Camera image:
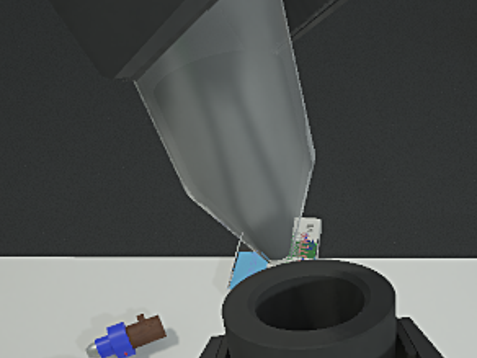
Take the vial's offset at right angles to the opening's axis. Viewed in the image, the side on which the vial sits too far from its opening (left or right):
Left
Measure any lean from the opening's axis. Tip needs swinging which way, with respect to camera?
Toward the camera.
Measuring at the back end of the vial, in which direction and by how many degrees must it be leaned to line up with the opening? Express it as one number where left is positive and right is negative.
-8°
